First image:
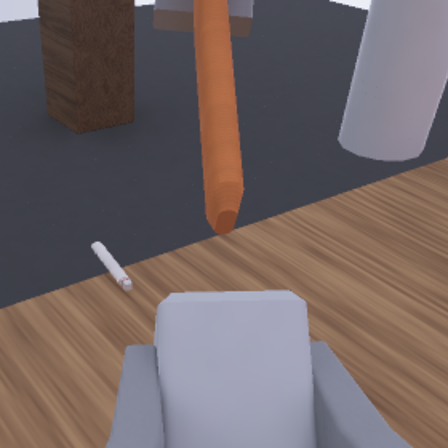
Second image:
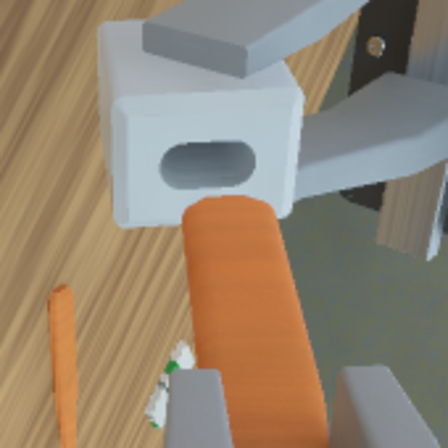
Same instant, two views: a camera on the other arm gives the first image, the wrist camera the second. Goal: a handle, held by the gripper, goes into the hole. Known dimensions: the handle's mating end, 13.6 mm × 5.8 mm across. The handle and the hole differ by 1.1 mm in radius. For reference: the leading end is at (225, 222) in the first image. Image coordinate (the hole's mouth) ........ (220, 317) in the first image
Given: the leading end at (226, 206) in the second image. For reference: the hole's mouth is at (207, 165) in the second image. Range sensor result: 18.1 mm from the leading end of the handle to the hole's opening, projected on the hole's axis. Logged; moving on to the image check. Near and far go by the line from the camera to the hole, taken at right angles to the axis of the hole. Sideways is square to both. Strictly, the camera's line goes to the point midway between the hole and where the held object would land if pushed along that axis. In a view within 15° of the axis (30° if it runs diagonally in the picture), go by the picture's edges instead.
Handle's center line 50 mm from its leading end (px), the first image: (209, 7)
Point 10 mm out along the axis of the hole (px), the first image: (217, 264)
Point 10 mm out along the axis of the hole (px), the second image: (217, 193)
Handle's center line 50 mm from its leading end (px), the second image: (266, 425)
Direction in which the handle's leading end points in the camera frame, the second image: [0.01, -0.66, 0.75]
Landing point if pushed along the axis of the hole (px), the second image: (207, 154)
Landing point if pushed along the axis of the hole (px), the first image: (230, 317)

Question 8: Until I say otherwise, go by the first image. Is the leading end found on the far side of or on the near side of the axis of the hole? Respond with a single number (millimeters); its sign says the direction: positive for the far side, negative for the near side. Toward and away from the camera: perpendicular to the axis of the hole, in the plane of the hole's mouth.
0.4

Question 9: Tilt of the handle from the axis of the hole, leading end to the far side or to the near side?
Near side

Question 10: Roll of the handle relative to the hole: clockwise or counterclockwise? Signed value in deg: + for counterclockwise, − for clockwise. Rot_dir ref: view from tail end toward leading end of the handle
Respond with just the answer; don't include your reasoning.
0

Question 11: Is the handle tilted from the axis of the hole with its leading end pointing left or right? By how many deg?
Right, 1°

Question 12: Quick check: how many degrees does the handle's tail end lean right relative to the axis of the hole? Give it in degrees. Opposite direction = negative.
-1
